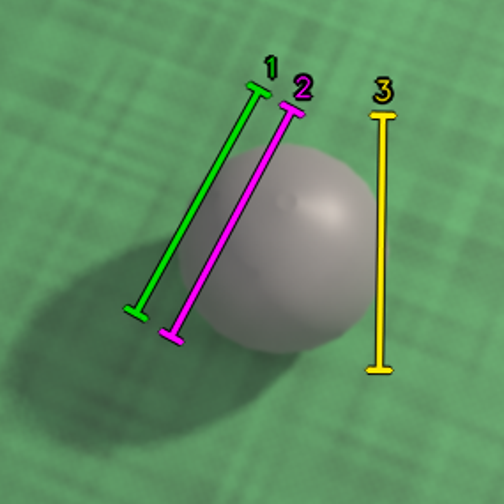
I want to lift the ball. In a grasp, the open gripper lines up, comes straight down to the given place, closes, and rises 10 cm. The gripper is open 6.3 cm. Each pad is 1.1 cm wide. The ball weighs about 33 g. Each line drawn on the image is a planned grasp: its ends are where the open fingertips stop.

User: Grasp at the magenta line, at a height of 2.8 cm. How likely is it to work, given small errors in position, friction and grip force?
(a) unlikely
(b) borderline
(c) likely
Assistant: c
